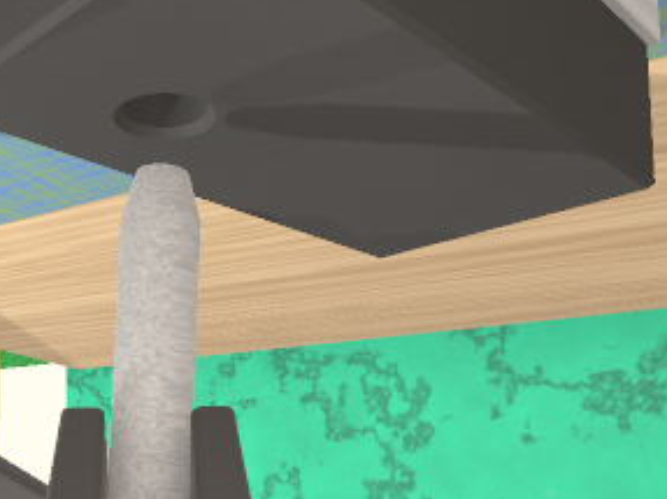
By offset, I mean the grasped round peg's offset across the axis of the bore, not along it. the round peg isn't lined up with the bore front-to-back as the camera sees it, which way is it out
forward, toward the camera
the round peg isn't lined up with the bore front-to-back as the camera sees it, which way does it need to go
back, away from the camera
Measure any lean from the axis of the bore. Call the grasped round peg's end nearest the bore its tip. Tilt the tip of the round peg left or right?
Left
